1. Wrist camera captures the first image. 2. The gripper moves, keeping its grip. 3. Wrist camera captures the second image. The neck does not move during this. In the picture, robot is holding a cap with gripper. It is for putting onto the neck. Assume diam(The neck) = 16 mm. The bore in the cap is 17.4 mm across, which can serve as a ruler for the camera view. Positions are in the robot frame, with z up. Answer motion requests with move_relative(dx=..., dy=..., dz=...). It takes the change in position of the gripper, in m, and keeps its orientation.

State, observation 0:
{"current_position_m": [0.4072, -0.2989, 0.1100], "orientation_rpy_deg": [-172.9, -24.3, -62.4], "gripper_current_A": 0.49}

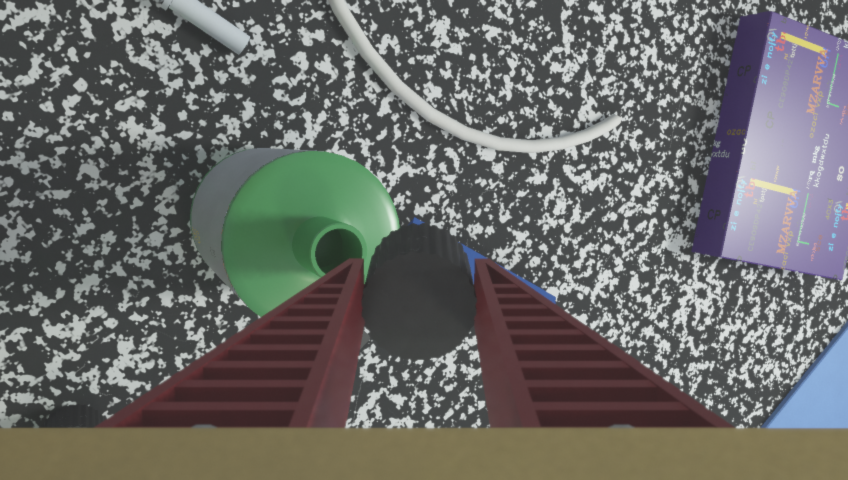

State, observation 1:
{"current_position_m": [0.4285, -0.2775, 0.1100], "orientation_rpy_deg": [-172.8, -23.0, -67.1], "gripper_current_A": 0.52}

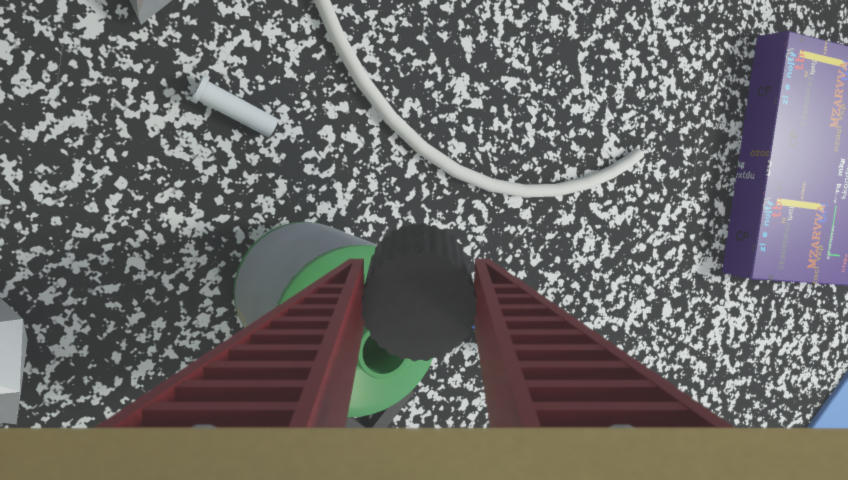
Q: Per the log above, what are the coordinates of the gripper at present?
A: [0.4285, -0.2775, 0.1100]
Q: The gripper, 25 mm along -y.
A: move_relative(dx=0.0000, dy=-0.0250, dz=0.0000)
